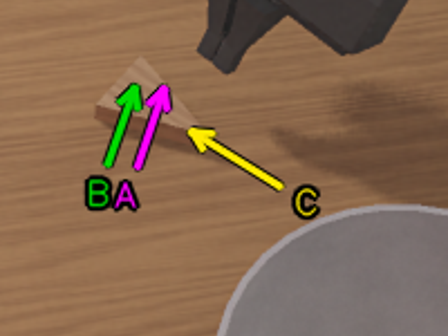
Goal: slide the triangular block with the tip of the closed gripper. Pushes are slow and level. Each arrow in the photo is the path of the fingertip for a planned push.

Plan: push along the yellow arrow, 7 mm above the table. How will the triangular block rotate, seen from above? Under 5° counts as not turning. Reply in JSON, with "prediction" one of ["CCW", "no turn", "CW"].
{"prediction": "no turn"}
